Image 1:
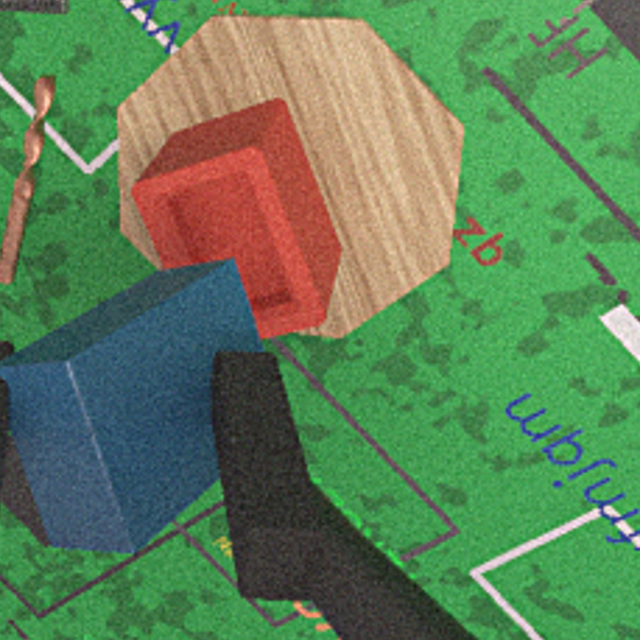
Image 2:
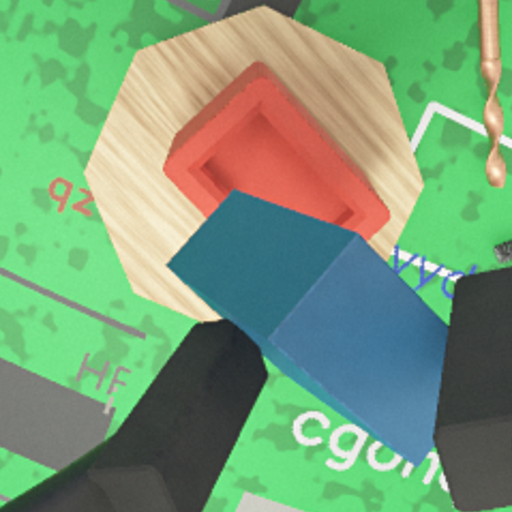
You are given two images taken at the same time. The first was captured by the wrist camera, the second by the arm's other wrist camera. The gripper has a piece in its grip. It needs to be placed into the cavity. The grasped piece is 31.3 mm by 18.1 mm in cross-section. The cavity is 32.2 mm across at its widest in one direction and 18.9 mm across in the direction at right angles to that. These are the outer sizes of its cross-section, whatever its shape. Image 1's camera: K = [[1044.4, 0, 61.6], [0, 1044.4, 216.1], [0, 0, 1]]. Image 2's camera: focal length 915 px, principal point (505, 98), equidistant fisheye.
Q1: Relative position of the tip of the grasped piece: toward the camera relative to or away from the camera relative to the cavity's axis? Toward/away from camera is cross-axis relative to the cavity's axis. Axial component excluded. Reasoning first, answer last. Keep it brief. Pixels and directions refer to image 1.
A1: Image 1: tip at (221, 342), cavity at (227, 254)
Image 2: tip at (258, 284), cavity at (278, 193)
Let g be the gap along the axis, d the offset away from image 1's camera, and s the offset to the right in image 1
s ≈ 6.0 mm
In image 1 it looks 15.3 mm out along the axis: 0.46 g + 0.89 d - 0.02 s = 15.3
In image 2 it looks 15.2 mm out along the axis: 0.23 g - 0.96 d - 0.18 s = 15.2
Solving: g = 45.3 mm, d = -6.1 mm
Answer: Toward
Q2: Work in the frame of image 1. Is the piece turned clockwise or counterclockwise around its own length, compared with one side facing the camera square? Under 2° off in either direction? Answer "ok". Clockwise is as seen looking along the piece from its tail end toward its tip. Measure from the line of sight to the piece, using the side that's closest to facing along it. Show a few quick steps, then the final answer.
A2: Across its tip, its midline runs from (195, 263) to (247, 419)
Square to the camera, that would run from (171, 274) to (272, 412)
So it's rolled about 23° clockwise
Answer: Clockwise
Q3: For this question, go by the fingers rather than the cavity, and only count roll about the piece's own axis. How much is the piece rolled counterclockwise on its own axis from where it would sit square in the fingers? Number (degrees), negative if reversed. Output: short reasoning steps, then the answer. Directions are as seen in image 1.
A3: Across its tip, its midline runs from (195, 263) to (247, 419)
Square in the fingers, that would run from (229, 267) to (213, 412)
So it's rolled about 27° counterclockwise
Answer: +27
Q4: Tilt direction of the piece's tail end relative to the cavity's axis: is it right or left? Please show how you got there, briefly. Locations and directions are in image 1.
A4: Tip at (221, 342)
30 mm back along its center line: (125, 411)
If it were straight, that would be at (184, 432)
The difference has a component of 63.2 px left
At about 6.18 px/mm, that's 63.2 / 6.18 = 10.2 mm
Its tail end leans asin(10.2 / 30) = 20° that way, so its tip points right
Answer: Left
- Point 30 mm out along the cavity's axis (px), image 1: (199, 315)
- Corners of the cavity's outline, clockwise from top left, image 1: (163, 203), (240, 179), (291, 306), (215, 324)
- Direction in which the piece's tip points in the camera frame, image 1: [0.64, -0.30, 0.71]
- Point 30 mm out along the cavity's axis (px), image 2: (285, 229)
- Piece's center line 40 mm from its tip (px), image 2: (363, 343)
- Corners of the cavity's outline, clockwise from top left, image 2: (198, 170), (260, 113), (356, 215), (296, 270)
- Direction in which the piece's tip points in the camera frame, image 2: [-0.60, -0.03, 0.80]
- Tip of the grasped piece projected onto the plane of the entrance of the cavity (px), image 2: (252, 219)
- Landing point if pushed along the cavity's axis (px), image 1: (261, 243)
